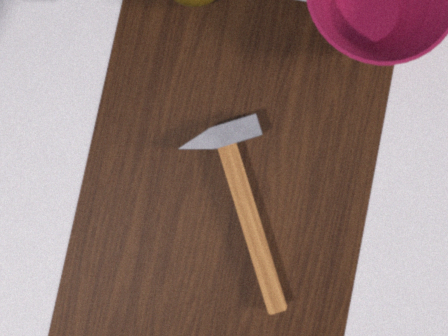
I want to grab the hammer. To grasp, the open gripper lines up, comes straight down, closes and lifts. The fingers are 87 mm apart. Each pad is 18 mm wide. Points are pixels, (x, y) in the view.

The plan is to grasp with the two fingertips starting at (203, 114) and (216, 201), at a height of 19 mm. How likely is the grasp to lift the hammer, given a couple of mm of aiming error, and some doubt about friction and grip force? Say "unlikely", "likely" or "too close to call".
too close to call
